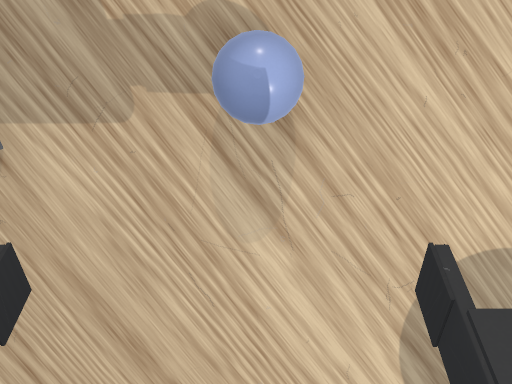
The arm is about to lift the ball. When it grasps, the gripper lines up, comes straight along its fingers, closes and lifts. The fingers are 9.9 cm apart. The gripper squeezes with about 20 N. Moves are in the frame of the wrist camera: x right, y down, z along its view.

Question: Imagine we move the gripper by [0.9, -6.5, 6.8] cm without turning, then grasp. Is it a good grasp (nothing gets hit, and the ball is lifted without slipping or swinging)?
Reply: Yes.
